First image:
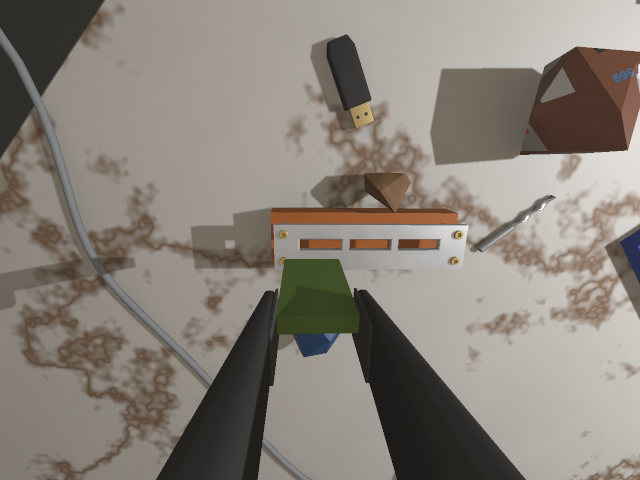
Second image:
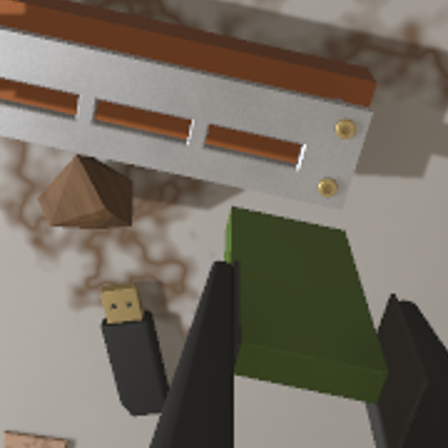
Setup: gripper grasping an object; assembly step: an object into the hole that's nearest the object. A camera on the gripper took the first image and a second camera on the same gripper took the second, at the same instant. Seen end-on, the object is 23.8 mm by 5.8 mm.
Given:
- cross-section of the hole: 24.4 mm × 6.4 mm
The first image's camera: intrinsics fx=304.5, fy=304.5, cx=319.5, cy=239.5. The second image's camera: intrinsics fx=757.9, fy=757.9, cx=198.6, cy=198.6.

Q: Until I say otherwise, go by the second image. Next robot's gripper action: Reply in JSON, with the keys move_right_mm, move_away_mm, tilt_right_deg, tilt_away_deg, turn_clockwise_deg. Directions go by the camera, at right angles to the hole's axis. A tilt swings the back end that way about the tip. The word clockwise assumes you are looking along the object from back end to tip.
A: {"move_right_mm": -5.2, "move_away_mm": -4.8, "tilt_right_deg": 0, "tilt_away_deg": 0, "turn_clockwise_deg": 0}
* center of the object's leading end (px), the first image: x=311, y=265
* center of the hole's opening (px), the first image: x=320, y=244
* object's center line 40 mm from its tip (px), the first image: x=316, y=309
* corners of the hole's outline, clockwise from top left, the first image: x=299, y=239, x=342, y=239, x=341, y=250, x=299, y=250
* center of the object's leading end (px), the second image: x=285, y=230
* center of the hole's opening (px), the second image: x=253, y=146
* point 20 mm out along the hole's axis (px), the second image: x=255, y=175
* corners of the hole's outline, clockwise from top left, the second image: x=209, y=124, x=303, y=145, x=297, y=168, x=203, y=148
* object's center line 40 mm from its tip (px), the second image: x=299, y=338
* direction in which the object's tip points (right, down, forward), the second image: [0.05, -0.39, 0.92]
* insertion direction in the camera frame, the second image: [0.05, -0.39, 0.92]
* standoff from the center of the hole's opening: 40.7 mm
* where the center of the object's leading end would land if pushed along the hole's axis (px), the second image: x=275, y=162
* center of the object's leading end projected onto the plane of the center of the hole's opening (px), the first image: x=309, y=240
